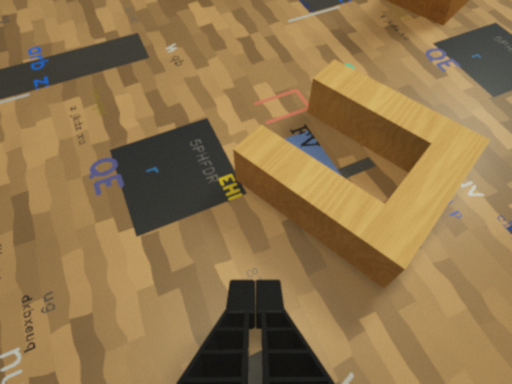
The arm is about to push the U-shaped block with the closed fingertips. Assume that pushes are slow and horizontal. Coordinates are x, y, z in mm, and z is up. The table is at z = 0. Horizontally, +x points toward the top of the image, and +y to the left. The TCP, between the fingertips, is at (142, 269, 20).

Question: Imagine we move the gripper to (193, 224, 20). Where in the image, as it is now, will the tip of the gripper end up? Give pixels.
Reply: (343, 187)

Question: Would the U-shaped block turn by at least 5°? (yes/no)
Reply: no
